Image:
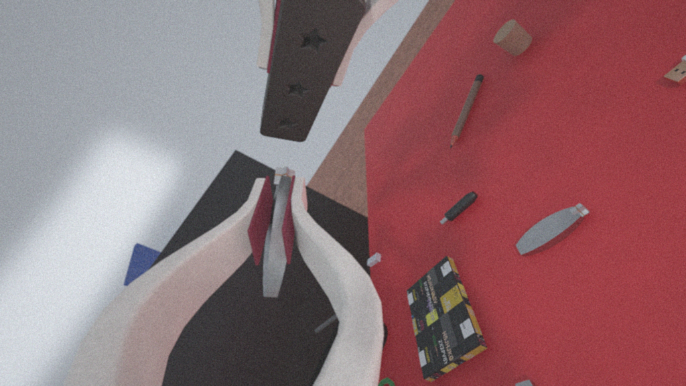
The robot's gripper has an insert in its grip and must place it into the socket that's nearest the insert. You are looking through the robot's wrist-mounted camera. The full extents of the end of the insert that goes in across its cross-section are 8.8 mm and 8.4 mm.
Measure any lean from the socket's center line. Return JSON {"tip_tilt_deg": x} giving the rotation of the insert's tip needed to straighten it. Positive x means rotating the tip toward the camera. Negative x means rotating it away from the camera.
{"tip_tilt_deg": -2}
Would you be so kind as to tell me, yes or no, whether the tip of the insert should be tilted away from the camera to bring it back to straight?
Yes
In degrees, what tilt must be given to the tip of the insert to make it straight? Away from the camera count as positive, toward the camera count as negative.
+2°
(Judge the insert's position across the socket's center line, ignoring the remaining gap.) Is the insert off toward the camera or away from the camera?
toward the camera
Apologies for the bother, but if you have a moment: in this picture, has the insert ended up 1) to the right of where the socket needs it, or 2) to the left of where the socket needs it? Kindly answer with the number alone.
1
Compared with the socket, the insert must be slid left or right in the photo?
Left
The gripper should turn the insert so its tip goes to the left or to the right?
So the tip goes to the left.
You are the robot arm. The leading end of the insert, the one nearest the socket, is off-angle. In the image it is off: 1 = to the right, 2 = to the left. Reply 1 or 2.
1
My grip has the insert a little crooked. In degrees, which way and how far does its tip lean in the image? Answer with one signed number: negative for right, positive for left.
-2°
